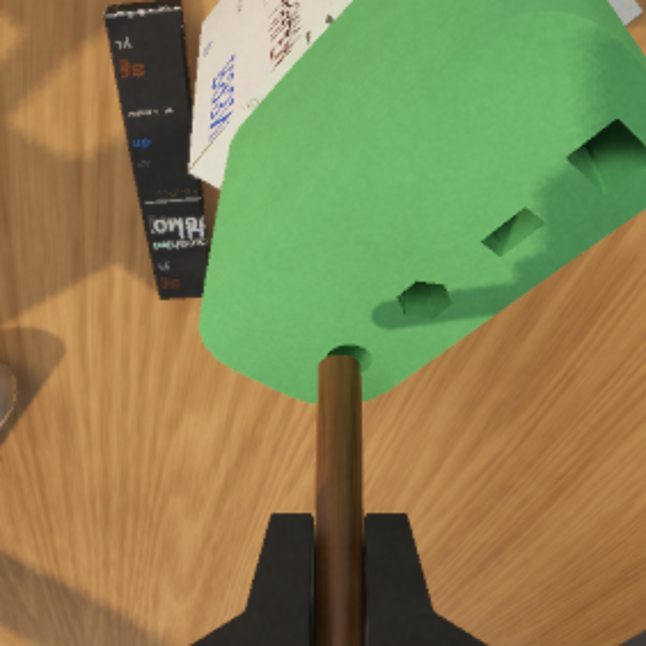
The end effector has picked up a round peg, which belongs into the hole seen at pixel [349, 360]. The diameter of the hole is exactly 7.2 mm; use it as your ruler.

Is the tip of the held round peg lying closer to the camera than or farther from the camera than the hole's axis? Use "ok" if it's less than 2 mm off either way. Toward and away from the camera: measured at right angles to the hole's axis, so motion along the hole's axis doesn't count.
closer
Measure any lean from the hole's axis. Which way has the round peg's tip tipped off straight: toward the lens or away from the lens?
Toward the lens, by 2°.
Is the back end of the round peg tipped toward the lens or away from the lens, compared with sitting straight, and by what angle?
Away from the lens, 2°
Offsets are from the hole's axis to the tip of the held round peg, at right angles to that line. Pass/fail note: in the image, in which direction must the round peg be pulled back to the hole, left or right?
Right
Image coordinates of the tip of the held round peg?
[339, 368]
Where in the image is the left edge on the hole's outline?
[325, 360]
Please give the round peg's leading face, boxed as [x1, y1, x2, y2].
[317, 354, 361, 381]
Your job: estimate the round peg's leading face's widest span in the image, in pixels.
44
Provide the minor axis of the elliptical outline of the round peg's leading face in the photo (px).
27
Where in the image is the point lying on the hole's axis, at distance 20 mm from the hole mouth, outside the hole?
[350, 469]
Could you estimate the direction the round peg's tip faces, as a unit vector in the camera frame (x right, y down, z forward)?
[0.00, -0.87, 0.49]
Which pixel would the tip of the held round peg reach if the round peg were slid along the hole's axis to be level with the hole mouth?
[339, 325]
